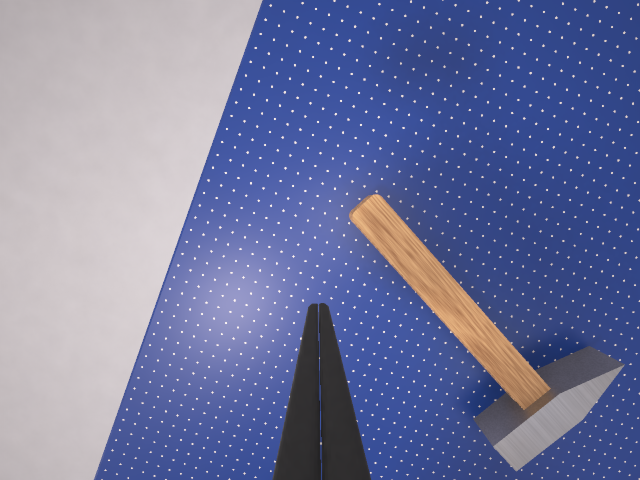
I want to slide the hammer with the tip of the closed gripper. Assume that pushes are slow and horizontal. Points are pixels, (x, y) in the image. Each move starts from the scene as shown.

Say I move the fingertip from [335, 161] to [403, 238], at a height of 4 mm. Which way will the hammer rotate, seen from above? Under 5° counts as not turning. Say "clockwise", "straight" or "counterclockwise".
straight

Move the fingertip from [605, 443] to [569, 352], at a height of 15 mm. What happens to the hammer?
It slides, and turns counterclockwise by about 25° (seen from above).

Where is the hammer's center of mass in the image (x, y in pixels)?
[528, 397]

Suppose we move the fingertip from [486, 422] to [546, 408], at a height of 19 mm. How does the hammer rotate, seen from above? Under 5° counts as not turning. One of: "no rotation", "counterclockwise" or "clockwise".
counterclockwise

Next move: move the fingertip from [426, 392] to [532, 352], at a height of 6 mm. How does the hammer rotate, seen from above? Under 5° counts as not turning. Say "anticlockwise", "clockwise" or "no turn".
clockwise

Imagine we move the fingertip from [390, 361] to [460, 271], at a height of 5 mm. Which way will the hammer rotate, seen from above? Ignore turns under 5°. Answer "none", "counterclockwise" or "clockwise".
clockwise

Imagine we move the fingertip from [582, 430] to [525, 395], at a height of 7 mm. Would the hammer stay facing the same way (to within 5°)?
Yes.

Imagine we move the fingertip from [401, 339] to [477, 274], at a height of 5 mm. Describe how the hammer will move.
It slides, and turns clockwise by about 25° (seen from above).

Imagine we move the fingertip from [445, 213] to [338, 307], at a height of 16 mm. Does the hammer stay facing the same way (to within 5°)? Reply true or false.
false

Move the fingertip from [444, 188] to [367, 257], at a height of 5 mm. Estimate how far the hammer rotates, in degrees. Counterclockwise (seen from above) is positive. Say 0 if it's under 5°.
15

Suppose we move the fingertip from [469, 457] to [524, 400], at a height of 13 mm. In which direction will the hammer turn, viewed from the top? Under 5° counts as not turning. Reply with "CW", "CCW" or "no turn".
no turn

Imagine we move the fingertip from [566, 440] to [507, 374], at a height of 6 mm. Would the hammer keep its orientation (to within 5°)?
Yes

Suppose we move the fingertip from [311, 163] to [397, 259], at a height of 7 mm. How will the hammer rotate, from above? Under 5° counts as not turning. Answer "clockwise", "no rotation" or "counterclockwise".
no rotation
